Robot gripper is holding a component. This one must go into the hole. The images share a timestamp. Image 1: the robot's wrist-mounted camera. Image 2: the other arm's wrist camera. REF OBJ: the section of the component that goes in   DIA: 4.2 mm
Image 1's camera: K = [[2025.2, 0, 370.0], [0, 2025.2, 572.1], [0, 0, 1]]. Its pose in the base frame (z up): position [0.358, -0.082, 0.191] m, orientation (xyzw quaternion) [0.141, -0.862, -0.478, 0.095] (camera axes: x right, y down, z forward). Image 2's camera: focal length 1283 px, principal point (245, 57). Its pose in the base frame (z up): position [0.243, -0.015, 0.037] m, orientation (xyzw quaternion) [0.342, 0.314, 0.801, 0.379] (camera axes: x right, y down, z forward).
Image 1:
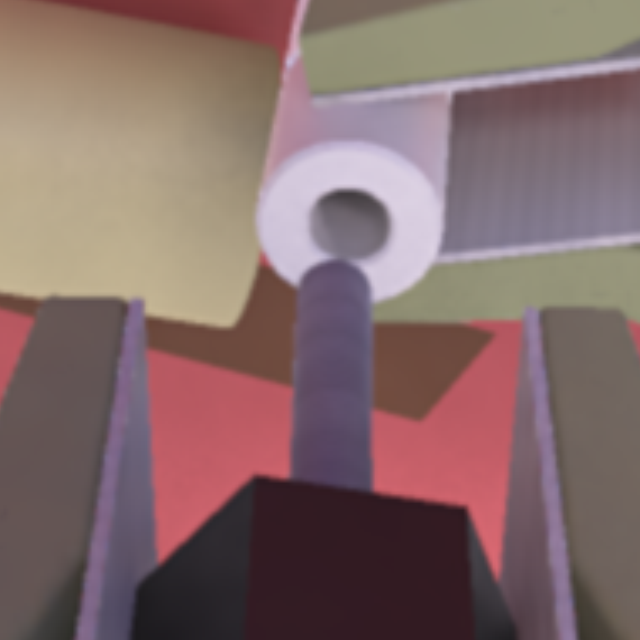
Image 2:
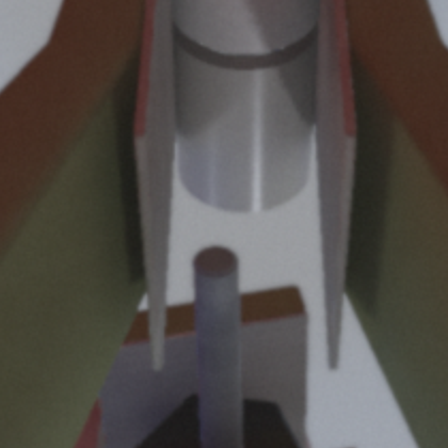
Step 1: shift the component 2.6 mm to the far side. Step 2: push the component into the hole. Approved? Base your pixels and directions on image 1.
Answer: No. Swing the component's back end 4° left, pivoting on its tip. Then make that move, and push it straight in.

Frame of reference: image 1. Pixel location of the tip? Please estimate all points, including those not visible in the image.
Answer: (334, 287)

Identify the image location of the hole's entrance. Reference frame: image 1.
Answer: (348, 227)

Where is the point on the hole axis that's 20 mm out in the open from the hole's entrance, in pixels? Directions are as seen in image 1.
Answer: (323, 419)

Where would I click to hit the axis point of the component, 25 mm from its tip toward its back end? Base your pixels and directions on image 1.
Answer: (329, 576)

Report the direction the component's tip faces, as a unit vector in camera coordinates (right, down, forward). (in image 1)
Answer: [0.00, -0.65, 0.76]

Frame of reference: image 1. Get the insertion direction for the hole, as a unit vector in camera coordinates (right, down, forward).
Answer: [0.06, -0.65, 0.76]

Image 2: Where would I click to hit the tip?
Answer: (215, 258)

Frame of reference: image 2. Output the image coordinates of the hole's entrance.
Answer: (244, 168)

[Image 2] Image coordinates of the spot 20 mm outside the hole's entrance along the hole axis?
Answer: (242, 320)

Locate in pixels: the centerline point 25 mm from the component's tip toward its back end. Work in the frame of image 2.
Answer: (221, 436)

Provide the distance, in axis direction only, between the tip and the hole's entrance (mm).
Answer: 10.9 mm

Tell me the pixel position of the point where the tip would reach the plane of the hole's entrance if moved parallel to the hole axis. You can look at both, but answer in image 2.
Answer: (214, 171)

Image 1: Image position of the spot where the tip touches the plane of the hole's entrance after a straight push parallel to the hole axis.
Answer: (347, 190)

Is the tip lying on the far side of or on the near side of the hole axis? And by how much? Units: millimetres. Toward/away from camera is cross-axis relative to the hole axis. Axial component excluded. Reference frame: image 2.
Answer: Near side, 0.4 mm

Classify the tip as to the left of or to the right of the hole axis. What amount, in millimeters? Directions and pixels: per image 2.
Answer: Left, 2.5 mm

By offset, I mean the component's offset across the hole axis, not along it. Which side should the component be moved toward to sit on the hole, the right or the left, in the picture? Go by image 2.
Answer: right
